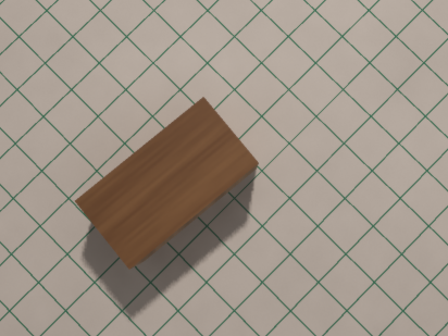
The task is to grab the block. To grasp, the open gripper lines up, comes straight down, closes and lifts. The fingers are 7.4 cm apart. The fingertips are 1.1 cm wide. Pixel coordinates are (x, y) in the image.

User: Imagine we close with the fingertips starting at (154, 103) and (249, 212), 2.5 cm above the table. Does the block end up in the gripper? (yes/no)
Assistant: yes
